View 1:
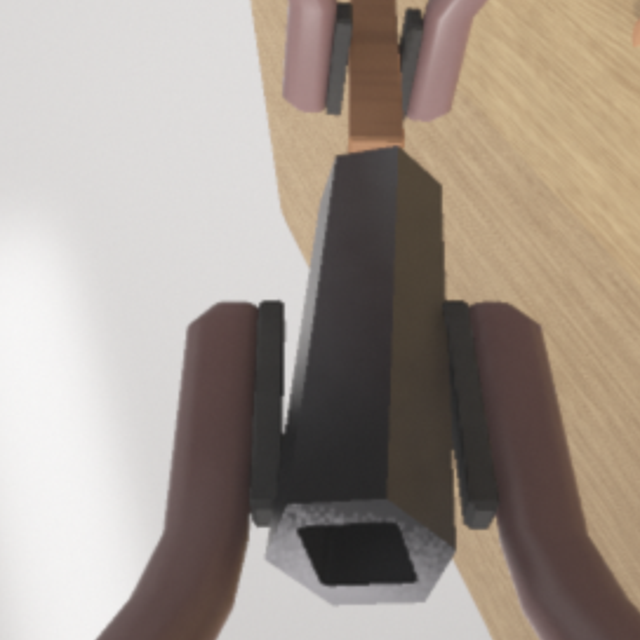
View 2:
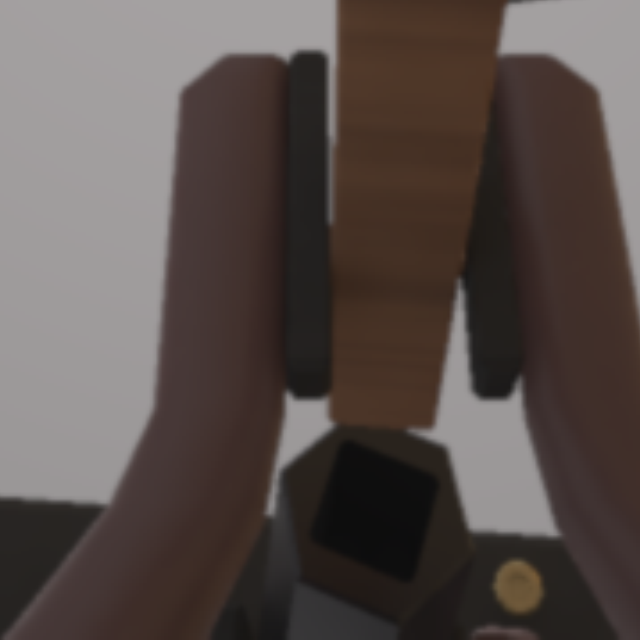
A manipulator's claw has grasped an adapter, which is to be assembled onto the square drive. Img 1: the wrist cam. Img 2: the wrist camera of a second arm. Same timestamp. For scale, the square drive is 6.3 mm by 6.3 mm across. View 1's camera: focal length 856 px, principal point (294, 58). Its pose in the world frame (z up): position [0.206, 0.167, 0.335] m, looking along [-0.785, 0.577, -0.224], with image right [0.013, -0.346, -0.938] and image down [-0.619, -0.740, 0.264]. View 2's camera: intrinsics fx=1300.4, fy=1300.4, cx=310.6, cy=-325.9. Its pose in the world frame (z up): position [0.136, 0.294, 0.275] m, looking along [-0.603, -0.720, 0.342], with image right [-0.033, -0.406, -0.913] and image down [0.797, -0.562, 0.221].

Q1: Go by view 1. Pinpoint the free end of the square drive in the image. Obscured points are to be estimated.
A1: (375, 158)
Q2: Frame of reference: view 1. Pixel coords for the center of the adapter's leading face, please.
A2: (379, 191)
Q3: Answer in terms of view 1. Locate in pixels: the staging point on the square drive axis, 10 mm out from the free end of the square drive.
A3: (377, 227)
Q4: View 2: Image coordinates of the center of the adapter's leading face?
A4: (375, 508)
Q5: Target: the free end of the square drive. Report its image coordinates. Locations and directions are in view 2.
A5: (382, 372)
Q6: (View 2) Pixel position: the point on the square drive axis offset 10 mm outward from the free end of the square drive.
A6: (377, 433)
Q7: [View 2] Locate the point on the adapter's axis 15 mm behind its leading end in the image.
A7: (352, 624)
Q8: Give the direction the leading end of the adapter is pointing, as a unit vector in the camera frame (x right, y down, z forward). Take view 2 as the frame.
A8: [0.08, -0.86, -0.51]
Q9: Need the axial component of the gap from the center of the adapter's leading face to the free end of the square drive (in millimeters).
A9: 9.0 mm
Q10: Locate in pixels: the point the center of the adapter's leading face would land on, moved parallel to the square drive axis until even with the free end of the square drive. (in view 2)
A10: (381, 456)
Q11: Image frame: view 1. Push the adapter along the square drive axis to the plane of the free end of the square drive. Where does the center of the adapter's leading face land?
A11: (378, 130)
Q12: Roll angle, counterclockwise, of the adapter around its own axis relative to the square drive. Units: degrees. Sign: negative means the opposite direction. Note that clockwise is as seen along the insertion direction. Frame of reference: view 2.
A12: 16
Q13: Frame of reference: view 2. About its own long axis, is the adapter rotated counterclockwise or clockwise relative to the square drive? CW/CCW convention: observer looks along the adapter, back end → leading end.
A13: counterclockwise
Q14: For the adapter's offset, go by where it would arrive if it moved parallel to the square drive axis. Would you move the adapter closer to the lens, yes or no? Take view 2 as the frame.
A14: No
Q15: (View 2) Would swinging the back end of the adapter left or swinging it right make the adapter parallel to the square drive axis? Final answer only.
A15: right
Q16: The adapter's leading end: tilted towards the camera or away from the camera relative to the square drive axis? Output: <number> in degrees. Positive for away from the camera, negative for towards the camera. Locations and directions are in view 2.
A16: 11
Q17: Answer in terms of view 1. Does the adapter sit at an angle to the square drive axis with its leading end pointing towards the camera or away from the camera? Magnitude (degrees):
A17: away, 11 degrees
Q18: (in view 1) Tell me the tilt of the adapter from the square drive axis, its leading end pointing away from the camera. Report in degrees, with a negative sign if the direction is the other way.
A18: 11
